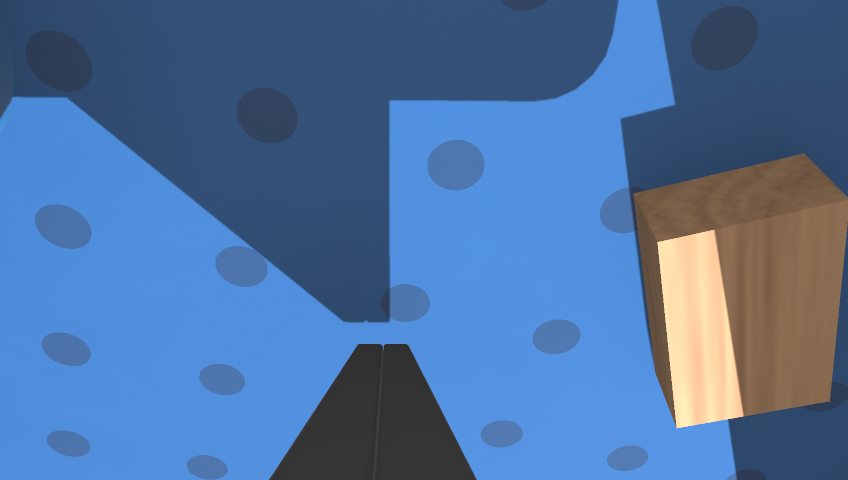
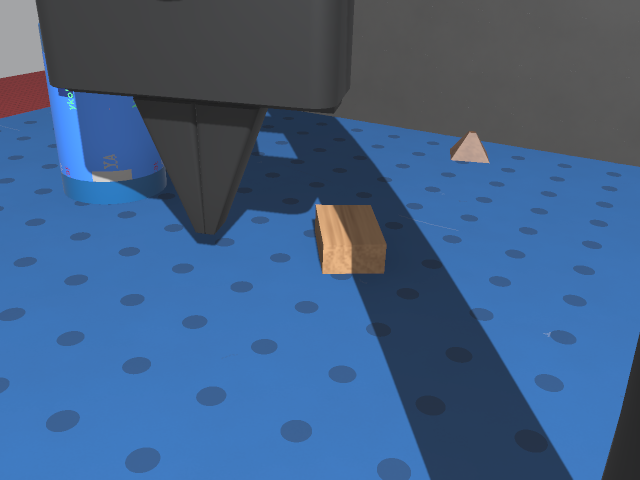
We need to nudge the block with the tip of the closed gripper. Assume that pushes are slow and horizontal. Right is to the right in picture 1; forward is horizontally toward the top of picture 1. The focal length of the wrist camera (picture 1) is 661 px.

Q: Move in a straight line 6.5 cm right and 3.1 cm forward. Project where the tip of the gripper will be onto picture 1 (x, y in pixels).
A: (725, 254)

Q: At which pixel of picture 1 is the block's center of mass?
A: (735, 301)

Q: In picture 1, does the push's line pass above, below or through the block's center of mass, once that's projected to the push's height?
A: Above it

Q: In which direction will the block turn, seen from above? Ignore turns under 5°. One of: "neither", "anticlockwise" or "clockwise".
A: clockwise
